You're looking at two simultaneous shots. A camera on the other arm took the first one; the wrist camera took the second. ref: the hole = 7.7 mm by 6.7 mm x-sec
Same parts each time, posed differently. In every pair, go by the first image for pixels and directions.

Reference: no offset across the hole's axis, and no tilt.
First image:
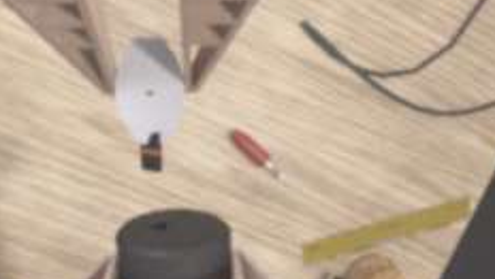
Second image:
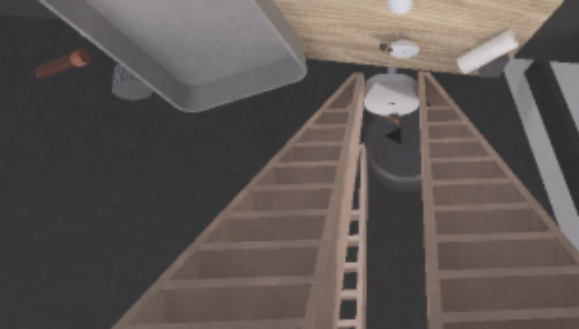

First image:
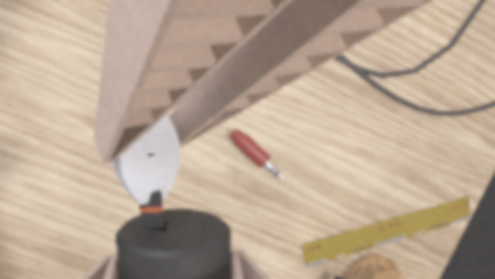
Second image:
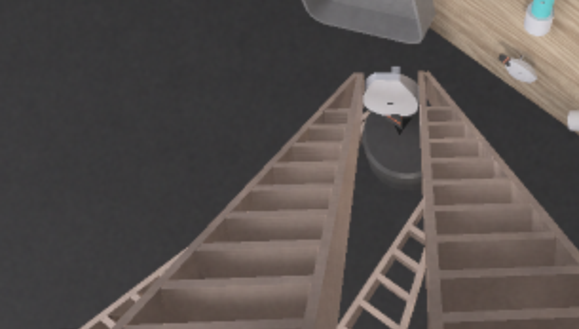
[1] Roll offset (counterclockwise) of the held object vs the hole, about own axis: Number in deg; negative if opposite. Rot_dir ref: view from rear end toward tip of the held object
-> 30

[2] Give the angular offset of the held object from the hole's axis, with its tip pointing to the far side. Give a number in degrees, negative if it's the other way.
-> 0

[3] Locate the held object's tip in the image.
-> (153, 225)

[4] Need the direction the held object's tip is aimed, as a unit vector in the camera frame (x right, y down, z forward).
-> [0.05, 0.92, 0.40]

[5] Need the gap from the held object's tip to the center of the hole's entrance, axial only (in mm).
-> 0.3 mm

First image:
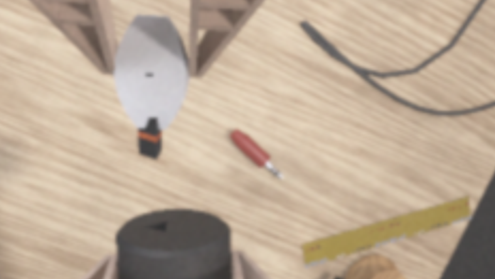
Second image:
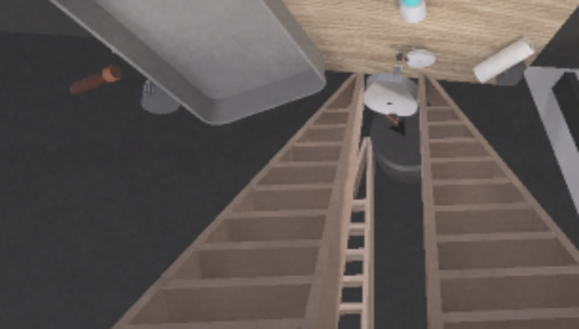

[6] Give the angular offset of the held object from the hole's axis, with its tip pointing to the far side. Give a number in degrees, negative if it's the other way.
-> 3

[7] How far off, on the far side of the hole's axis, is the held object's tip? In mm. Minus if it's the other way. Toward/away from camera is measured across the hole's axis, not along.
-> -6.1

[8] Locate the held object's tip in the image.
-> (152, 156)

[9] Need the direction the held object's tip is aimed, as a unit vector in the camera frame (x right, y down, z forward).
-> [-0.04, 0.91, 0.42]

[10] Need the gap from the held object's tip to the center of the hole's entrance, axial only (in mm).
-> 21.5 mm

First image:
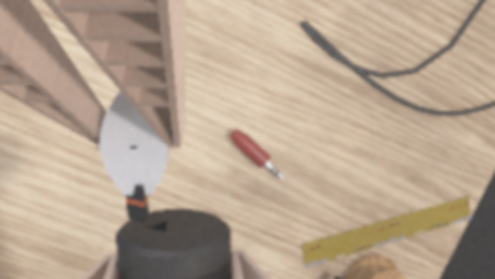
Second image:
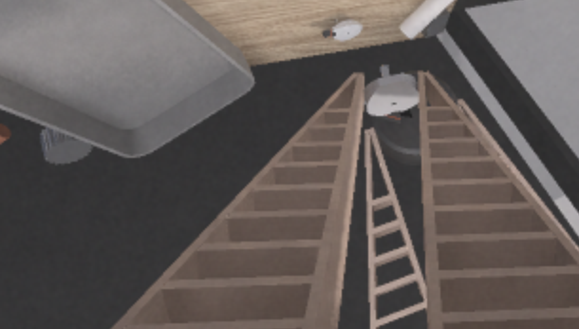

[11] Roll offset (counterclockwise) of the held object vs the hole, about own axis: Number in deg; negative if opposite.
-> -5

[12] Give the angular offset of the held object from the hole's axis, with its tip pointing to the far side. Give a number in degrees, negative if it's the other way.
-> 0

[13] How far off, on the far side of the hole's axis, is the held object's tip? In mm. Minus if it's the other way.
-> -2.0

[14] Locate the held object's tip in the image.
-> (140, 219)

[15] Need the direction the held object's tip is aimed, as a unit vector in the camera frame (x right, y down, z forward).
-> [0.02, 0.92, 0.39]

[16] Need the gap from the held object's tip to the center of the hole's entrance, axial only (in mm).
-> 3.1 mm

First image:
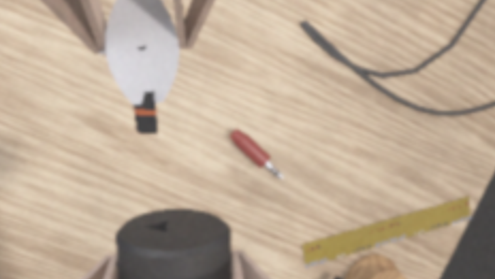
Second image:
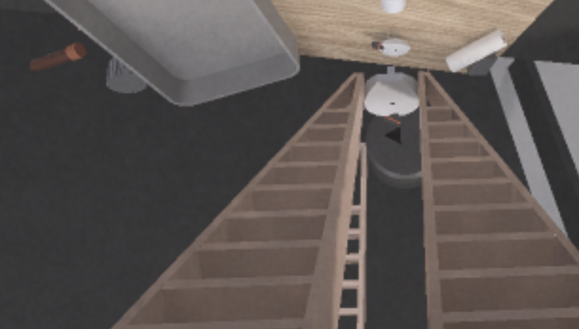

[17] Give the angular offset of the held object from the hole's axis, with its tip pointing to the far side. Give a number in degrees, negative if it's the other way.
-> -2

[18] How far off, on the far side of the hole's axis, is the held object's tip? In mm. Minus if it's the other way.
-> -4.0

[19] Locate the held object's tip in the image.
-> (150, 132)

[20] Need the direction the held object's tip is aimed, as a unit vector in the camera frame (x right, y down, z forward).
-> [0.05, 0.93, 0.36]

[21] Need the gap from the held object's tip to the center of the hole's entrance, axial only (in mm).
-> 26.9 mm
